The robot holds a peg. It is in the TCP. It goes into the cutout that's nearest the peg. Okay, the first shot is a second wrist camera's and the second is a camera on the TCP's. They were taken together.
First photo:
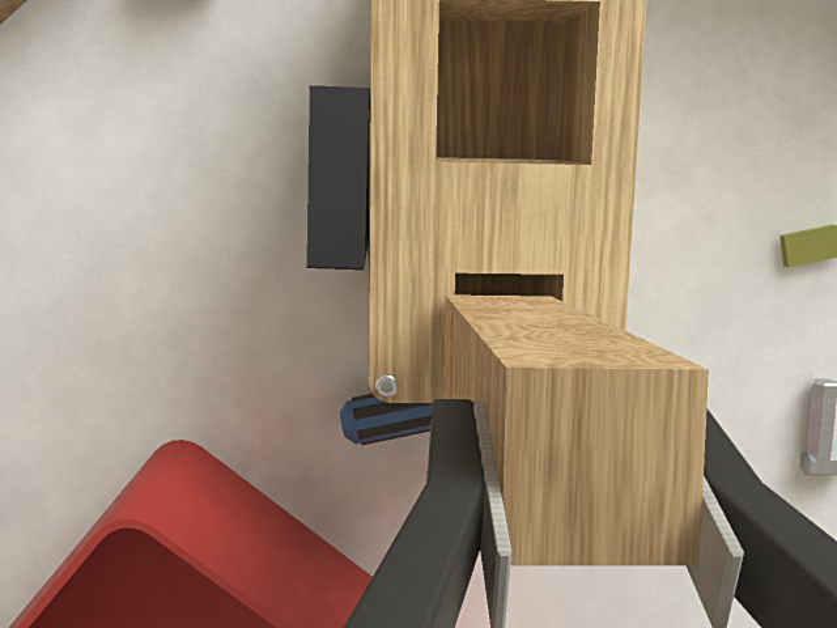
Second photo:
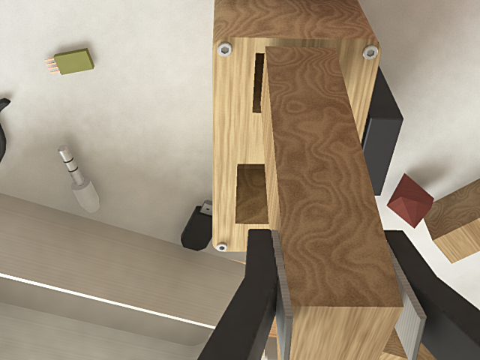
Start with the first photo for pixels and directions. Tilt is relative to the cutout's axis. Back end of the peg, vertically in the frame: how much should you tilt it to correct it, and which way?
5.1°, down
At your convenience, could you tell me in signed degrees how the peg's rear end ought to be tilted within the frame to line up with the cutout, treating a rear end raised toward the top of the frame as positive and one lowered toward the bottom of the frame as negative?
-5.1°
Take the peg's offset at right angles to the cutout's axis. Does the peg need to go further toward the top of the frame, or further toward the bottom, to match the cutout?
Further toward the top
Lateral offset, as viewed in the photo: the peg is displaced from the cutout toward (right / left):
Left
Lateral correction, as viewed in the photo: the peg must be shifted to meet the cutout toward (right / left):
Right
